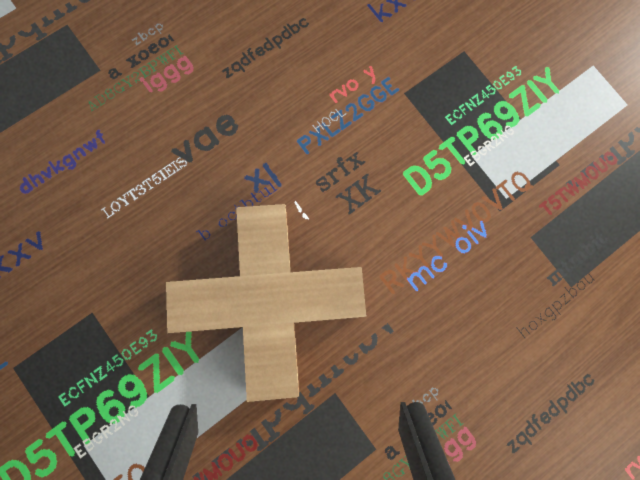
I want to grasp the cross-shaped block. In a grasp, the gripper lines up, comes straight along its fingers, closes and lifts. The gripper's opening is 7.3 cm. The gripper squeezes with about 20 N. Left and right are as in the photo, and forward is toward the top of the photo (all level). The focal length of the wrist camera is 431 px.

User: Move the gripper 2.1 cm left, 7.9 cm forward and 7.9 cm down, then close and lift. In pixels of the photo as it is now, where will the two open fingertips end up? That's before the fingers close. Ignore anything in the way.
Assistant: (199, 235) and (328, 236)

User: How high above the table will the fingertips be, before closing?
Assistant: 2.2 cm

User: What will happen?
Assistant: It's held firmly, and lifts cleanly.
